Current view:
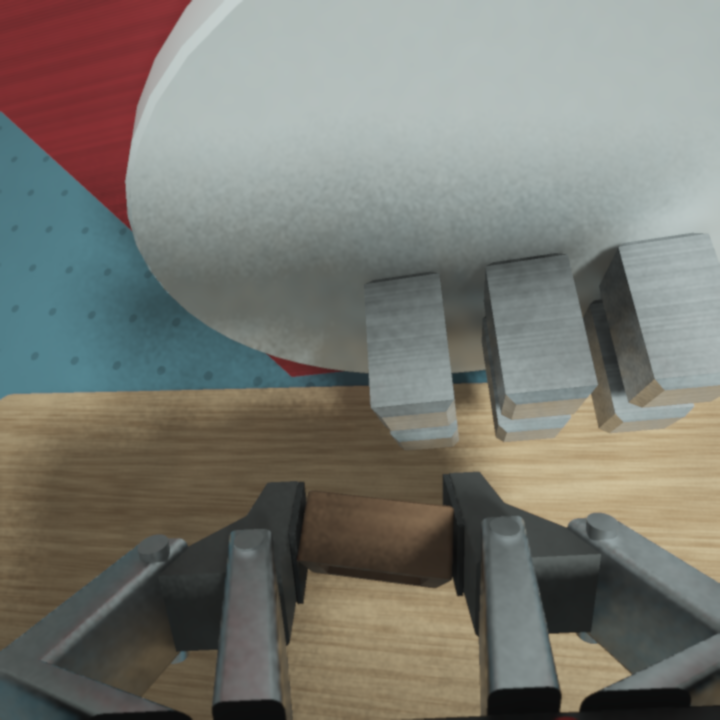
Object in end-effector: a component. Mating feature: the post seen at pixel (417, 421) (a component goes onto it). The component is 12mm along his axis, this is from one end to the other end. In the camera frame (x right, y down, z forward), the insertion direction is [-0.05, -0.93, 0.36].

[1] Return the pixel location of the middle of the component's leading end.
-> (379, 512)
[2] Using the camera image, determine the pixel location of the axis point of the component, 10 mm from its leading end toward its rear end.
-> (374, 565)
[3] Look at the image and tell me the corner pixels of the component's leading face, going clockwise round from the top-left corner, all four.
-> (307, 489), (455, 506), (438, 530), (321, 516)
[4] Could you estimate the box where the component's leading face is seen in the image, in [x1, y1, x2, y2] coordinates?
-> [307, 489, 455, 530]
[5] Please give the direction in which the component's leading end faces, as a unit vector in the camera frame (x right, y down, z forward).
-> [0.12, -0.88, 0.46]
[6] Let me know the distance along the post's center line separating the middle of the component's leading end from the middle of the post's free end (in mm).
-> 20.3
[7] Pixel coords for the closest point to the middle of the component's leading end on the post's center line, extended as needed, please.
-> (425, 512)
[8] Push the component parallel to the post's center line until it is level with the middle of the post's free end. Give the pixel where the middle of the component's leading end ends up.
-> (374, 413)
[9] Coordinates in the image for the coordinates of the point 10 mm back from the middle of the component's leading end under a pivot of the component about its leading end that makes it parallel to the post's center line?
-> (383, 566)
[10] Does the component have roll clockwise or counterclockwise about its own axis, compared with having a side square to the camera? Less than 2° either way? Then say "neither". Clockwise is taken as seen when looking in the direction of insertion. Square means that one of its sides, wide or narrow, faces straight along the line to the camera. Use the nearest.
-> neither
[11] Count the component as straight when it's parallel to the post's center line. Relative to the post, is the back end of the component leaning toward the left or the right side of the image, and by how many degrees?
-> Toward the left side, 9 degrees
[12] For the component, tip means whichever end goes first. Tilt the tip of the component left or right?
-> Left
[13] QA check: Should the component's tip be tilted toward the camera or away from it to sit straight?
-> The tip should be tilted 8° toward the camera.
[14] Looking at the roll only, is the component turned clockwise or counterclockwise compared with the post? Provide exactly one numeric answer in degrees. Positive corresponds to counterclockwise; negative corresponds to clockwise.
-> -10
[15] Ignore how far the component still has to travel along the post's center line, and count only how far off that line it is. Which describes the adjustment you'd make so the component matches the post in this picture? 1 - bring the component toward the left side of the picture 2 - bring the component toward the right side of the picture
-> 2
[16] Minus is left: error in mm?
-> -9.4 mm
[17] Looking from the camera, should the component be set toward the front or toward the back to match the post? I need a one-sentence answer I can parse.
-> It should be set toward the back.
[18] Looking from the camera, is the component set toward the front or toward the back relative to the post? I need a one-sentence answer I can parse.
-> It is set toward the front.
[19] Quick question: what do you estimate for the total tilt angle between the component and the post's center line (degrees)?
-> 12
